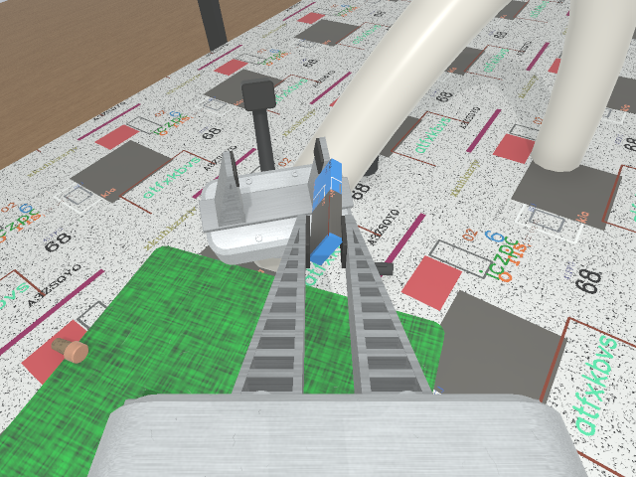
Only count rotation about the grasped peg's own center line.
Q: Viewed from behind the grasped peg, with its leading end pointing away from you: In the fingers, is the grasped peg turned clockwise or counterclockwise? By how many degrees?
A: 30.4 degrees clockwise
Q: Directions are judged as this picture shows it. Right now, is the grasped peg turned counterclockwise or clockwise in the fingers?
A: clockwise
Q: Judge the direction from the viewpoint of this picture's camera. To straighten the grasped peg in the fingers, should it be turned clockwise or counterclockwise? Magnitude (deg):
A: 30.4 degrees counterclockwise
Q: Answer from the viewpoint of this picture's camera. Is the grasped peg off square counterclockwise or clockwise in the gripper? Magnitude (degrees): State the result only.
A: 30.4 degrees clockwise
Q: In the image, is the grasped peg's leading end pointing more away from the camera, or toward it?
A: away
